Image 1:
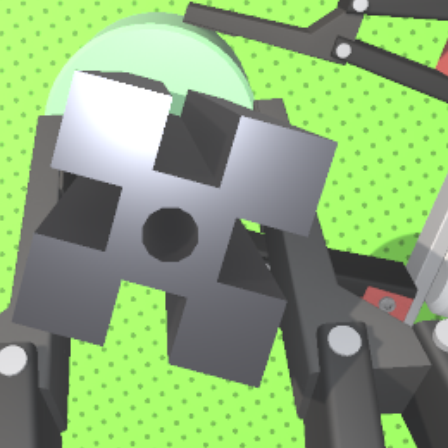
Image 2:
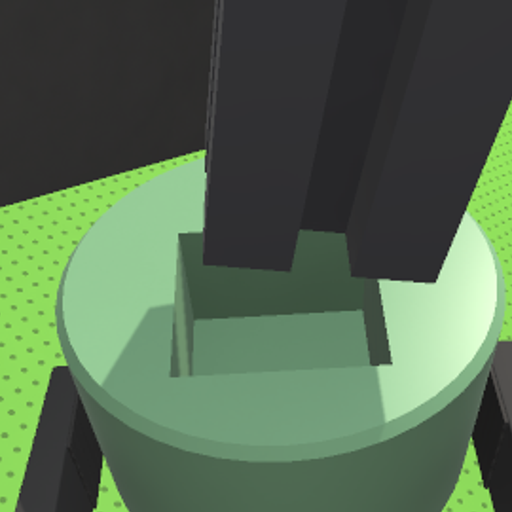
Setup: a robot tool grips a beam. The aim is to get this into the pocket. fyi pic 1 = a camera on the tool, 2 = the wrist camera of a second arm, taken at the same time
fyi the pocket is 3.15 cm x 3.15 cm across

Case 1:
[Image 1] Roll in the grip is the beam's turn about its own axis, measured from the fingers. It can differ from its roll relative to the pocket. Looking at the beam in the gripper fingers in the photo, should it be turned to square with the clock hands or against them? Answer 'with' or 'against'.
against

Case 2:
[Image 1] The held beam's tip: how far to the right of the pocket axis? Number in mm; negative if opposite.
-1.2

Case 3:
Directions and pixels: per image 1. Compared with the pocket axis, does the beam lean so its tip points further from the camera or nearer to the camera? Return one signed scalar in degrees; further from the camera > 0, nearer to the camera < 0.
11

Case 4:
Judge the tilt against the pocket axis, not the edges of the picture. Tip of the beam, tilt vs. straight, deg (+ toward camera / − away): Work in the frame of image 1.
-11°

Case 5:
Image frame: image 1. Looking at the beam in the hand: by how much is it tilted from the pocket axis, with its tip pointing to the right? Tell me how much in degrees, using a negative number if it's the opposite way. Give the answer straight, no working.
-1

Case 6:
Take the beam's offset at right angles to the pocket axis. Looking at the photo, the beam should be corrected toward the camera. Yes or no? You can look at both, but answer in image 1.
No

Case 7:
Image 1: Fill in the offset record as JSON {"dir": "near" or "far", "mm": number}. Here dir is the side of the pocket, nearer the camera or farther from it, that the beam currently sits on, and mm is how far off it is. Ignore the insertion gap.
{"dir": "near", "mm": 5.9}

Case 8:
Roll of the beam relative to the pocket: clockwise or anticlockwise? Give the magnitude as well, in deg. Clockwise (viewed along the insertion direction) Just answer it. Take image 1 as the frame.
0°
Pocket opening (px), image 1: (164, 139)
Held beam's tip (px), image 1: (161, 134)
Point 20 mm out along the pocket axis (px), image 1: (161, 157)
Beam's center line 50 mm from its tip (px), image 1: (163, 152)
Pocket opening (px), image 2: (276, 293)
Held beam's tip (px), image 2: (313, 199)
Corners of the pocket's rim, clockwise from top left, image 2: (178, 233), (368, 221), (392, 364), (169, 377)
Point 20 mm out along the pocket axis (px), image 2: (270, 180)
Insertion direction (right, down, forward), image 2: [0.05, 0.57, 0.82]
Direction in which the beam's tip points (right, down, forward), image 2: [-0.13, 0.57, 0.81]
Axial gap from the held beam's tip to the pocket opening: 15.2 mm
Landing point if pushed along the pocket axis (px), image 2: (313, 283)
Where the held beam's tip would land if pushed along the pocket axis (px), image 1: (164, 121)
